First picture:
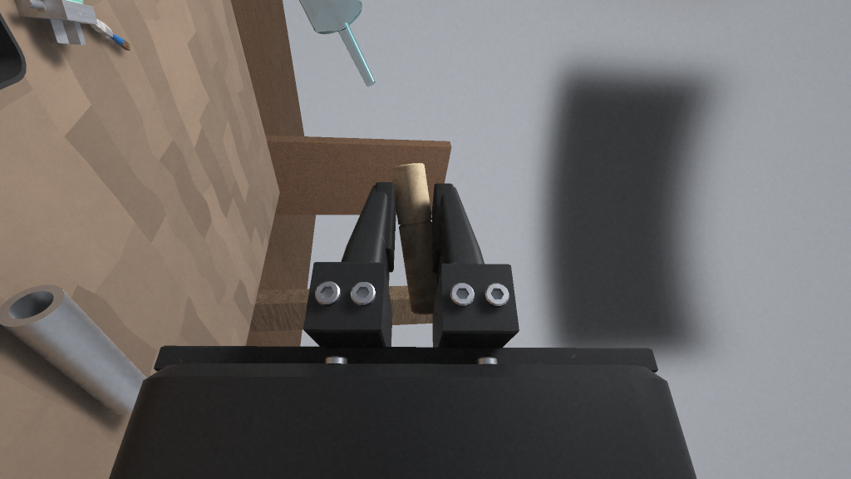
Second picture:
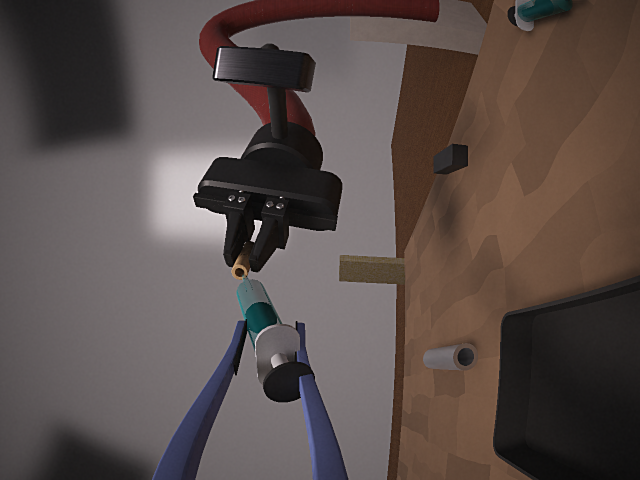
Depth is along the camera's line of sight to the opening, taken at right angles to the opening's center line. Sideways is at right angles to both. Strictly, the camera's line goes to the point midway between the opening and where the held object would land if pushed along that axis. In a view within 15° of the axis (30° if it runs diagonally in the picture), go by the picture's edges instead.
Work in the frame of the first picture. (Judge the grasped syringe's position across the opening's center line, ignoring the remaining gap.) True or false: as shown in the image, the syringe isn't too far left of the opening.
False
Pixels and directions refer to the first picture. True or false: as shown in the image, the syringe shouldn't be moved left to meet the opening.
True
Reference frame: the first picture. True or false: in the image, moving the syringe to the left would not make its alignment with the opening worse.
False
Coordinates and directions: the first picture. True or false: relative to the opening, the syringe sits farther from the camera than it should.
False
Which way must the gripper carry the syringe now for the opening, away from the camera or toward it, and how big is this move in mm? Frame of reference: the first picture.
Away from the camera, 9.7 mm.
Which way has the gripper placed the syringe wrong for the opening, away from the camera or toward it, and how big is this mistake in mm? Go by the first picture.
Toward the camera, 9.7 mm.
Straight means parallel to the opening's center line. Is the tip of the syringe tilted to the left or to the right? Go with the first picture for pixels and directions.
The tip is tilted to the right.
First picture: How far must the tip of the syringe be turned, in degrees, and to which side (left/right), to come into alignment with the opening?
19 degrees, left
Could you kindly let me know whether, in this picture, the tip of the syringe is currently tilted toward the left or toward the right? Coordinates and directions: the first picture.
The tip is tilted toward the right.
